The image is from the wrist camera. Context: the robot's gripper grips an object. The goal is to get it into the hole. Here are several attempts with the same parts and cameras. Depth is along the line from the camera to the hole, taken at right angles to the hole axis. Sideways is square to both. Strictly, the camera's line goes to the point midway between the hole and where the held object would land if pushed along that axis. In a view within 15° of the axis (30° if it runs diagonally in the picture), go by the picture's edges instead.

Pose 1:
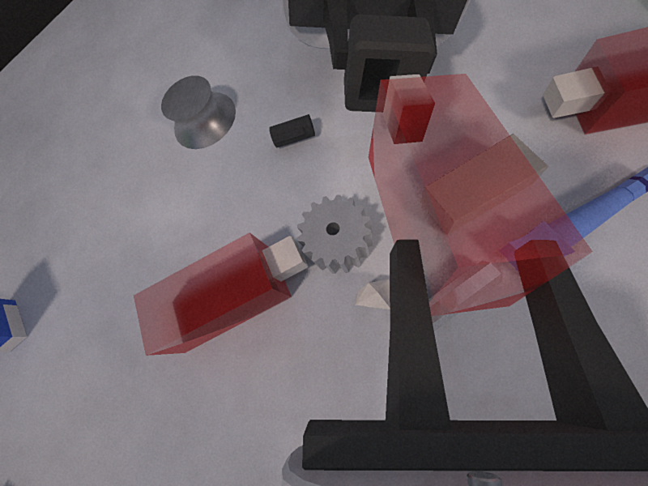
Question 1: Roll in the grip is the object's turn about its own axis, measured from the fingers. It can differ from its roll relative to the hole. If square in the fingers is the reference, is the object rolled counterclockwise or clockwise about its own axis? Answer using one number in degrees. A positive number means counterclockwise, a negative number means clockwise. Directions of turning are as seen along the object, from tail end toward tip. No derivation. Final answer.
0
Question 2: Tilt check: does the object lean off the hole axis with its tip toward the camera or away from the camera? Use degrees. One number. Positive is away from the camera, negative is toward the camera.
4
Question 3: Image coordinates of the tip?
(399, 94)
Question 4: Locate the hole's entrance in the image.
(378, 81)
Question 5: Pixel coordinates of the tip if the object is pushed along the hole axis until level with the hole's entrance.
(397, 81)
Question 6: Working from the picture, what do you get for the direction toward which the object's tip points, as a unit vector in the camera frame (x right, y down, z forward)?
[-0.12, -0.84, 0.53]

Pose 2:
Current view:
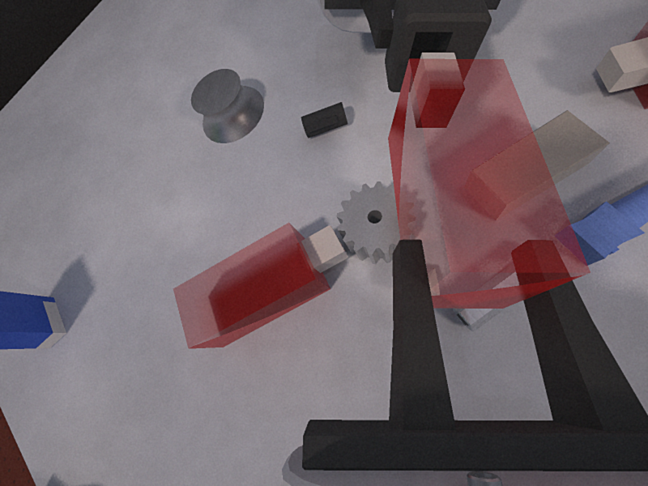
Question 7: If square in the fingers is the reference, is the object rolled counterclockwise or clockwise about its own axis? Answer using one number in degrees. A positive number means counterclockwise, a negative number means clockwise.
0
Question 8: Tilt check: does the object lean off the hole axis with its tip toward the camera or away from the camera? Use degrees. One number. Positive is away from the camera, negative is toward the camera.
0
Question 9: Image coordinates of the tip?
(430, 73)
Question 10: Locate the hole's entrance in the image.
(426, 57)
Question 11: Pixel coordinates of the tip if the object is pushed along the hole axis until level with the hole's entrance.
(426, 57)
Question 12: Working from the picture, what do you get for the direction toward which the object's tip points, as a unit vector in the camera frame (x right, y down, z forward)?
[0.00, -0.91, 0.42]

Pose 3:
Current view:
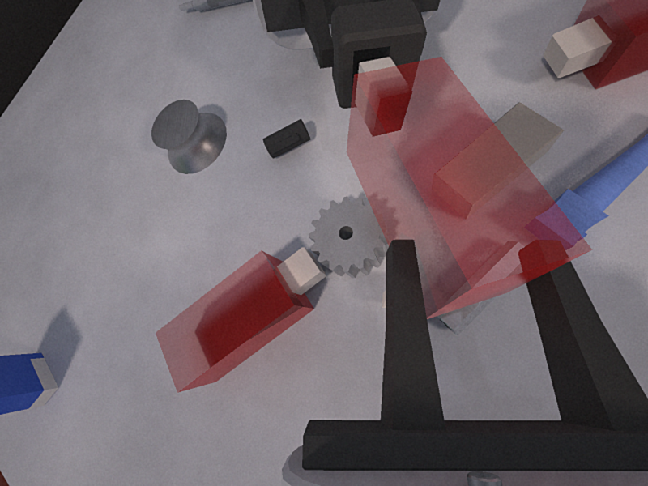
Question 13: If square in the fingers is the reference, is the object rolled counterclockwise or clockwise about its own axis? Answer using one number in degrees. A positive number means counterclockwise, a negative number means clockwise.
0
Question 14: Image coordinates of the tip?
(370, 80)
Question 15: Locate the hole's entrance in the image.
(369, 72)
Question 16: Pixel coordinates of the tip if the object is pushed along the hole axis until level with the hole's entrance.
(367, 68)
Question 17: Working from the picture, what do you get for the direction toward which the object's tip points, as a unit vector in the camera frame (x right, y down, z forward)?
[-0.30, -0.86, 0.41]
